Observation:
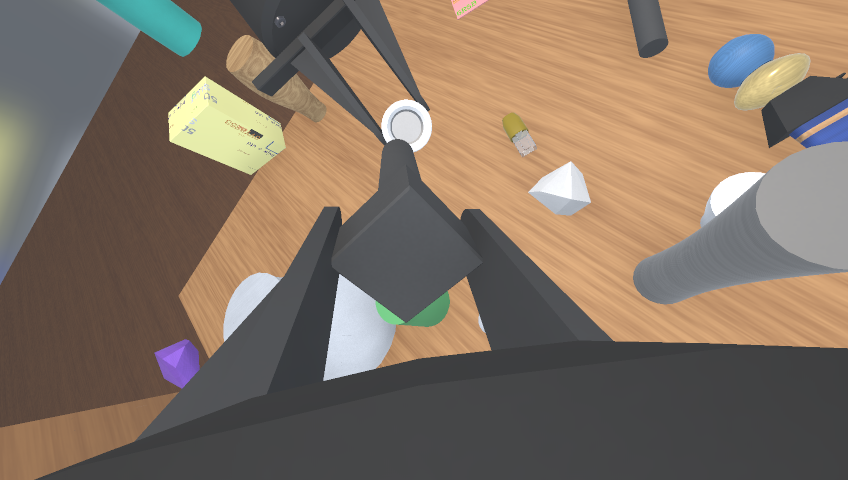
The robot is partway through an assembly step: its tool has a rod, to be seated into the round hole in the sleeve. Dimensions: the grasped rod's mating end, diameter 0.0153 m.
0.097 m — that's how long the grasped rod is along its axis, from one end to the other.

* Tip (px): (397, 155)
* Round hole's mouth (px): (406, 127)
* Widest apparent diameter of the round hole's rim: 36 px
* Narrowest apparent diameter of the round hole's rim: 33 px
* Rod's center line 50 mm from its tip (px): (400, 189)
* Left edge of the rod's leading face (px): (381, 155)
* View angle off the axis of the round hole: 1°
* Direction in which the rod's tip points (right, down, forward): [-0.09, -0.47, 0.88]
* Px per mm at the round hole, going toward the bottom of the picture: 2.3
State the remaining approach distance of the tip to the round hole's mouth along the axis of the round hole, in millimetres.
Unclear when looking along the axis: probably 0 to 14 mm. A look from the side would help.
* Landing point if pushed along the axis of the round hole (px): (397, 155)
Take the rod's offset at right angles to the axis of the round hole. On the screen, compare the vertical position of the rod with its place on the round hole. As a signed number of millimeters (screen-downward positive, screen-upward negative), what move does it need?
-12.8 mm
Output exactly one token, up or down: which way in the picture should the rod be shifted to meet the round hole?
up
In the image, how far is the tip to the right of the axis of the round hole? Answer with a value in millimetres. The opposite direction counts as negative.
-4.6
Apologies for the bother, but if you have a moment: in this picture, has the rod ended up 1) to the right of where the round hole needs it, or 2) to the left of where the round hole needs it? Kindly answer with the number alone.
2
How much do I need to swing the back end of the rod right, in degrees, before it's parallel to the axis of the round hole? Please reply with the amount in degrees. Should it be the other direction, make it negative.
-2
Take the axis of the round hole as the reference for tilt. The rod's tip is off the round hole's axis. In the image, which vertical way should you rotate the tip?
Down
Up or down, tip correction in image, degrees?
Down 8°
